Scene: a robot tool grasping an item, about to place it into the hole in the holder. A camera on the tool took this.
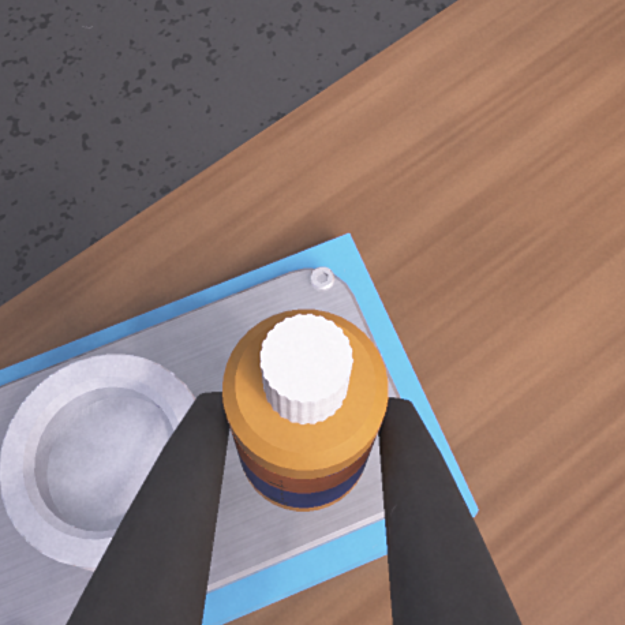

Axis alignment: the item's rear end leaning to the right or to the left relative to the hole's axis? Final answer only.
Right

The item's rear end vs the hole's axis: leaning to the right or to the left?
Right

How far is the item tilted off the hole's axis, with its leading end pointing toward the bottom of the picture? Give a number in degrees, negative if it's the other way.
0
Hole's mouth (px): (102, 455)
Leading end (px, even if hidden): (303, 447)
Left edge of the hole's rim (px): (31, 456)
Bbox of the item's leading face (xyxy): [250, 396, 356, 502]
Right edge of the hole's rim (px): (174, 453)
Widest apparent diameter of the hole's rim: 152 px
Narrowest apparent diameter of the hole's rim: 135 px
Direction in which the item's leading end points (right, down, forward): [-0.02, 0.39, 0.92]
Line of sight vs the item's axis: 12°
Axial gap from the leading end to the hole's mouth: 5.3 mm
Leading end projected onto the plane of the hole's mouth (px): (305, 453)
